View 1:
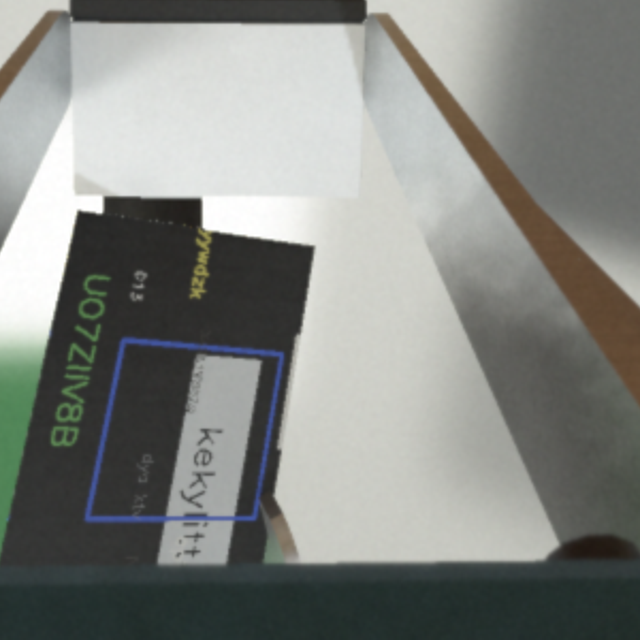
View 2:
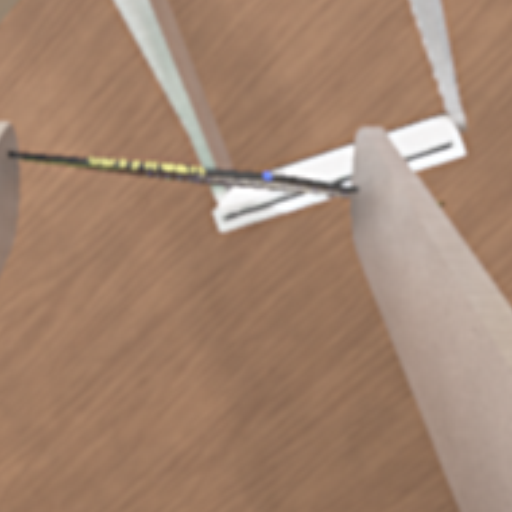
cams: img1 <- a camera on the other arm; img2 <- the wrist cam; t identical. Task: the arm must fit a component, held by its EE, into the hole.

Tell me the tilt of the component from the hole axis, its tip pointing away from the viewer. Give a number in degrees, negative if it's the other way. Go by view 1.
18

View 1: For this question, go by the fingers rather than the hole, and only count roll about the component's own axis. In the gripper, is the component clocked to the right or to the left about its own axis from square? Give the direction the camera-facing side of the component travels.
Right

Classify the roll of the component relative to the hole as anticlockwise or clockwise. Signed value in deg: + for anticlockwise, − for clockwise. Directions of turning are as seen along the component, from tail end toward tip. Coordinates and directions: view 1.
-22

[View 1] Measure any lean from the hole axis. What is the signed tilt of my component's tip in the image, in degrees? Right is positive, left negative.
11°

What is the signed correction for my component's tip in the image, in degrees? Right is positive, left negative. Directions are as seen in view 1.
-11°

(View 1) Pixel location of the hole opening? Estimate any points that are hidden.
[217, 192]

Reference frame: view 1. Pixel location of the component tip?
[203, 228]

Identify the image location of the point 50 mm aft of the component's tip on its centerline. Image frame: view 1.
[153, 487]

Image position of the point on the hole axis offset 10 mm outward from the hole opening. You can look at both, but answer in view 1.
[217, 238]

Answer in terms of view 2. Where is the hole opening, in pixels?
[335, 183]

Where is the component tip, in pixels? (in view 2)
[321, 193]

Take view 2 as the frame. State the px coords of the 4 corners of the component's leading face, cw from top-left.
[217, 182], [437, 202], [437, 206], [217, 185]

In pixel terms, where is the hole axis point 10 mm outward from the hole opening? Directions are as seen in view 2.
[333, 191]

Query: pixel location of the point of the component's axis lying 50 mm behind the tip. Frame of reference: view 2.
[224, 179]

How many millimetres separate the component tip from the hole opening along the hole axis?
7.8 mm

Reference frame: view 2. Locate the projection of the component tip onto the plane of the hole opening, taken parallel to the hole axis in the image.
[324, 187]

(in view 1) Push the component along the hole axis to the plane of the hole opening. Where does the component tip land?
[203, 192]
